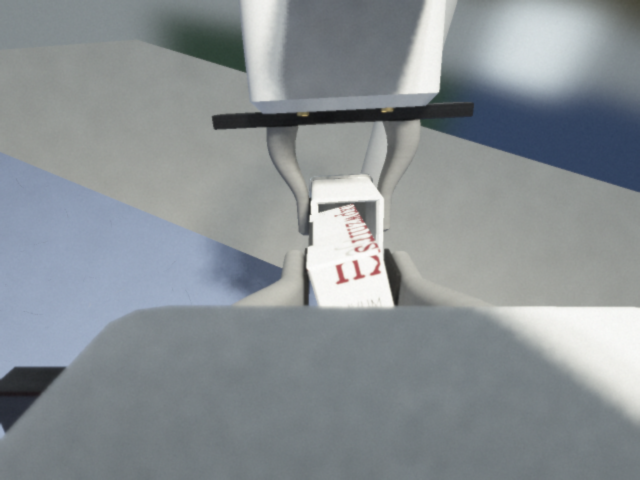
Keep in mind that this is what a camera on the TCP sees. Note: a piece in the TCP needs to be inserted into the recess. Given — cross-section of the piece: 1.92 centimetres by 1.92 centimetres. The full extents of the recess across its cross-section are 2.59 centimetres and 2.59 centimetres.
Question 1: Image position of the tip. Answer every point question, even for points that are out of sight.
(336, 230)
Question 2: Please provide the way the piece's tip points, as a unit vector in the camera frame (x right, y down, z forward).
[-0.01, -0.27, 0.96]
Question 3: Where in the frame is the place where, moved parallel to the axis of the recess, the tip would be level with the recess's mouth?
(336, 228)
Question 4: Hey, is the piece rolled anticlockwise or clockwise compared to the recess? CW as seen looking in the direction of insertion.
anticlockwise
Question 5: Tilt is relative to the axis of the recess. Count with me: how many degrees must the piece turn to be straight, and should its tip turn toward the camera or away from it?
6 degrees, toward the camera.
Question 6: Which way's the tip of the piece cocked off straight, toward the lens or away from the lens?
Away
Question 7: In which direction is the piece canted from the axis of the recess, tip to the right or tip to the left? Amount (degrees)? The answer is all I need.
1 degree left
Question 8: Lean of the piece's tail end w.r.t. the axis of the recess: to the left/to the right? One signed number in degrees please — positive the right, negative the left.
1
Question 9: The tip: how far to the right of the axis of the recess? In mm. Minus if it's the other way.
-4.7
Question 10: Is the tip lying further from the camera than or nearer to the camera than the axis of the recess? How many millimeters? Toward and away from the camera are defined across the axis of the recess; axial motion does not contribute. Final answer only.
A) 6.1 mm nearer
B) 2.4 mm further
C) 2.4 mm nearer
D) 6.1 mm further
C
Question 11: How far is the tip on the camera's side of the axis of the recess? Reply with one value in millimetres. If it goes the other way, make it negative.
2.4
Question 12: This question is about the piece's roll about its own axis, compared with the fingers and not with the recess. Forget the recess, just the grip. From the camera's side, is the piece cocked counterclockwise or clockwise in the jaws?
counterclockwise
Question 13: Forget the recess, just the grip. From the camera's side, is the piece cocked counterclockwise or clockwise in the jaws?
counterclockwise
